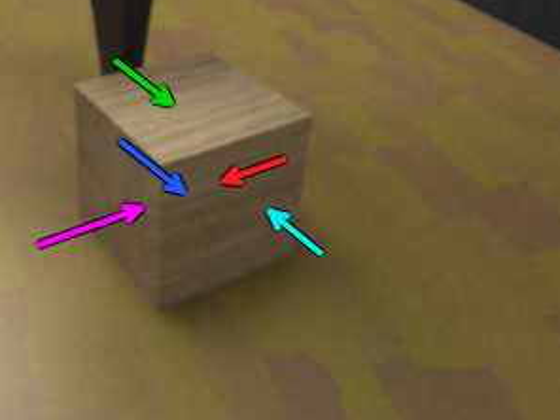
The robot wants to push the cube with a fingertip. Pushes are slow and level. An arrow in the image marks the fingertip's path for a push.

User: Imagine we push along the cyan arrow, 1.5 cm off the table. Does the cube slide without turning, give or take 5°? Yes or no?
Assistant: No
